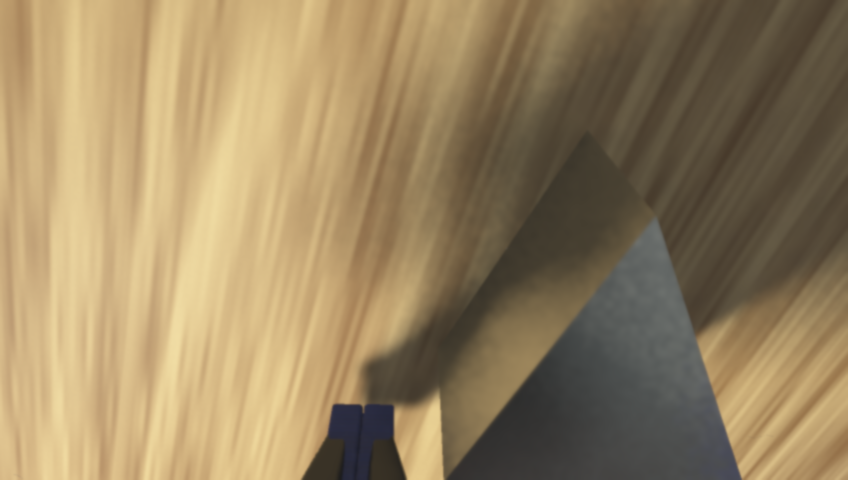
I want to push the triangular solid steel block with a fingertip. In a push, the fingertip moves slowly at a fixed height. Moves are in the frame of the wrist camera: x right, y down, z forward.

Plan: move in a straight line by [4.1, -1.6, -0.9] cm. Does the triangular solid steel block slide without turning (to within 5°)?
Yes.
